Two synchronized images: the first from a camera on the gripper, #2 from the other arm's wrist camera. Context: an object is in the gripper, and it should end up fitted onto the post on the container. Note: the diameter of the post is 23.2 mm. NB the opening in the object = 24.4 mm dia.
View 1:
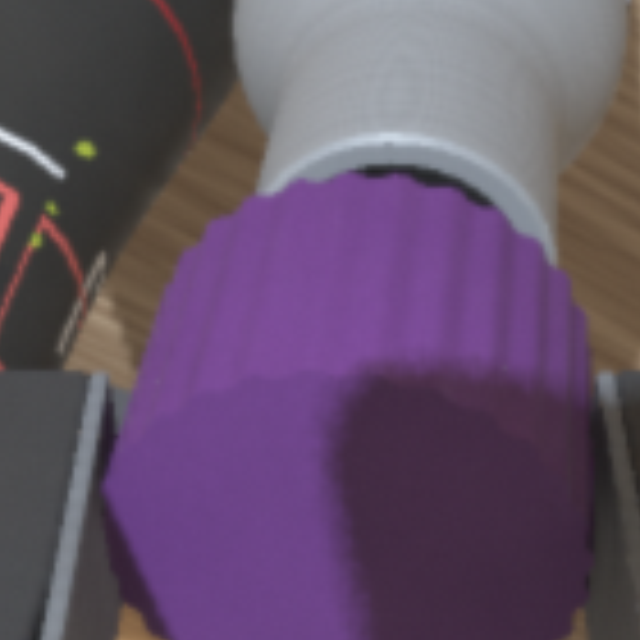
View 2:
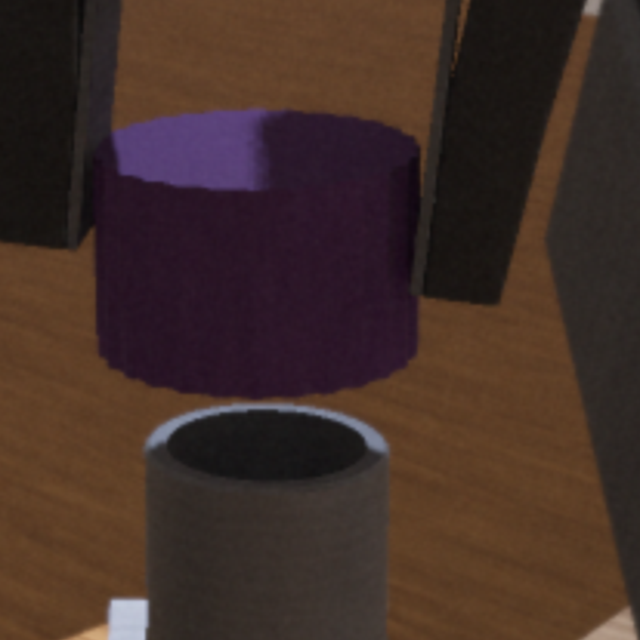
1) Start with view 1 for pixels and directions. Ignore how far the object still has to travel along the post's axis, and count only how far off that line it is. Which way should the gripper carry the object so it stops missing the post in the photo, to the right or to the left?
It should carry it to the right.

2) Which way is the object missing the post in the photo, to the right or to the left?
It's missing it to the left.

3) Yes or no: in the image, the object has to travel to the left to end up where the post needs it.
No
